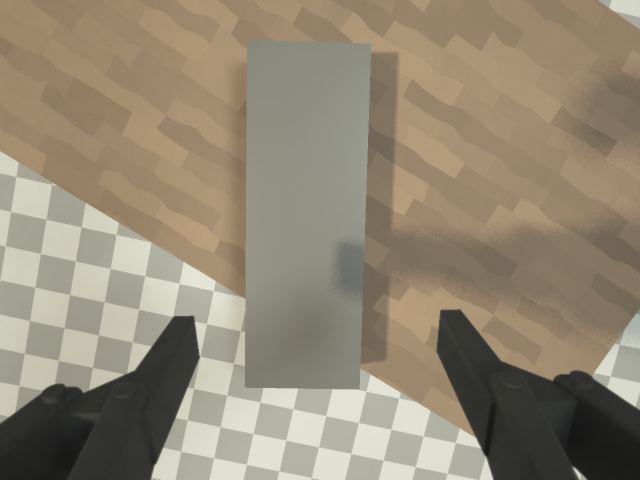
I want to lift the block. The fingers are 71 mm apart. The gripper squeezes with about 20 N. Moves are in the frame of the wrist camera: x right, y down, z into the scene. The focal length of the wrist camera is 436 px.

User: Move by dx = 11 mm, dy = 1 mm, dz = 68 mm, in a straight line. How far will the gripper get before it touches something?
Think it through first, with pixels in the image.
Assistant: Path of the gripper's tip: [318, 334] to [342, 305]
Height above the table: 118 mm to 50 mm
Nothing is in the way.
Answer: All the way
